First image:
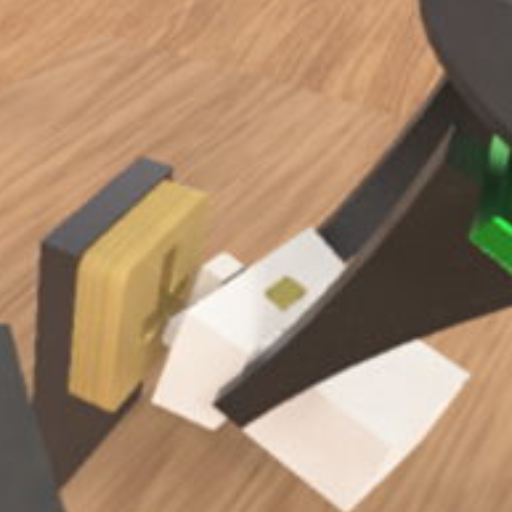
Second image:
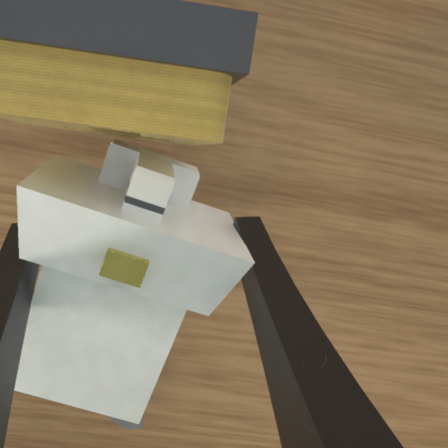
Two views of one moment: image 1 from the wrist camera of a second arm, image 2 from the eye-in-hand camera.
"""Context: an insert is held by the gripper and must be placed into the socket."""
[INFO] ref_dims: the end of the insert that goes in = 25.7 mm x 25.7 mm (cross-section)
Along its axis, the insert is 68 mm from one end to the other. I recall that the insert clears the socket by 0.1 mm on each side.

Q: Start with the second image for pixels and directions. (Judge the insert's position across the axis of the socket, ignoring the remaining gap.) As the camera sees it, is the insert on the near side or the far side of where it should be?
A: the far side

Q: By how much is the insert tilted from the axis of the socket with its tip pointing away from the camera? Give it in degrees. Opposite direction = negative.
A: -10

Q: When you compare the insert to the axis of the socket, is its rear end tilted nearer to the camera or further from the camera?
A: Further
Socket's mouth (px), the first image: (167, 287)
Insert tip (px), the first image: (200, 290)
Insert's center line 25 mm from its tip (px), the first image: (270, 343)
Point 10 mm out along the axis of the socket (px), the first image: (200, 300)
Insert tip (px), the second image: (156, 161)
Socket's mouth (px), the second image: (117, 132)
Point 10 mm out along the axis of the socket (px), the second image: (113, 174)
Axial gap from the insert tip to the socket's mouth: 5.7 mm
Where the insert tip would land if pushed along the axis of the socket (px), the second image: (159, 138)
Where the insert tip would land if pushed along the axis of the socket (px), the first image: (181, 283)
